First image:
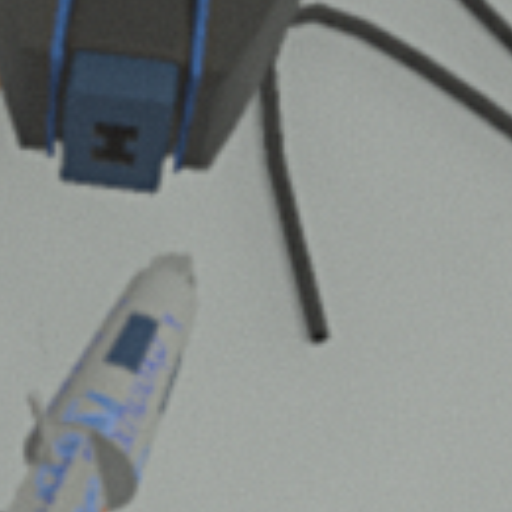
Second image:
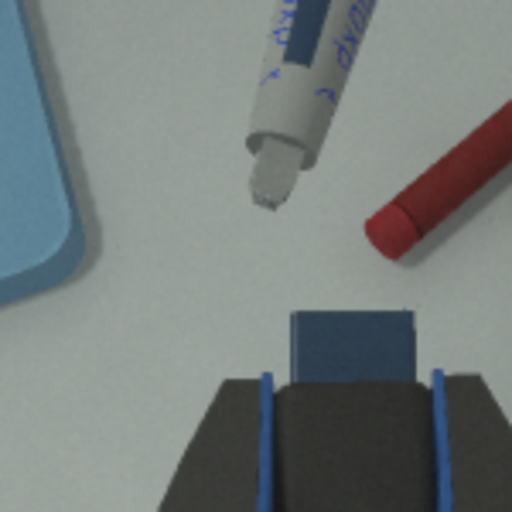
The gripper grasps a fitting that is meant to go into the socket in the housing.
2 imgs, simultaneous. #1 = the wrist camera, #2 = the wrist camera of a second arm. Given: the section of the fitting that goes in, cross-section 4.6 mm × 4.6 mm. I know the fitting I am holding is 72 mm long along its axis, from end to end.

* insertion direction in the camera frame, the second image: [0.03, 0.96, -0.29]
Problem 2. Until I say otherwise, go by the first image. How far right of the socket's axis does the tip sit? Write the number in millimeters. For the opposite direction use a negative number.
9.3
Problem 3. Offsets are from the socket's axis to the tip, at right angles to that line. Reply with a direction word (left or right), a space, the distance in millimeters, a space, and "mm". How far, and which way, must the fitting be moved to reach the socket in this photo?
left 9.3 mm
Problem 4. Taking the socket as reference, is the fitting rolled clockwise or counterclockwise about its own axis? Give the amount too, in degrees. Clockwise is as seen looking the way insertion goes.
17° counterclockwise
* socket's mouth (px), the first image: [114, 144]
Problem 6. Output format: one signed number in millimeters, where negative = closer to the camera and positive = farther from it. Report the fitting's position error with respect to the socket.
2.8
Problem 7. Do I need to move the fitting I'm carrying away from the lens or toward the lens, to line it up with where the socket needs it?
I need to move it toward the lens.
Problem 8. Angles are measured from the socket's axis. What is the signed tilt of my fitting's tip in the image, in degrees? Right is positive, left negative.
15°
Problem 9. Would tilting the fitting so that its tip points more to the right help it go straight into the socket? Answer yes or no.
no
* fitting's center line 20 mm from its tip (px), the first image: [123, 381]
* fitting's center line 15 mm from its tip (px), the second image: [300, 87]
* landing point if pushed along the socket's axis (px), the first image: [189, 172]
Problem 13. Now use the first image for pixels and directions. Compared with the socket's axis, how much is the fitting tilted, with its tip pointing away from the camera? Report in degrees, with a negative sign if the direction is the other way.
1
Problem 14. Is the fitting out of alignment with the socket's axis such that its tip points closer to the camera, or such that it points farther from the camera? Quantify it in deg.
1° farther
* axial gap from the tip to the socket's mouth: 15.8 mm
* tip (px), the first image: [181, 262]
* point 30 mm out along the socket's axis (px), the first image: [89, 324]
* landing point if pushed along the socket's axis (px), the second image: [264, 339]
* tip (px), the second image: [265, 203]
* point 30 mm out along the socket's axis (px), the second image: [349, 78]
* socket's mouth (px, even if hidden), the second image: [352, 331]
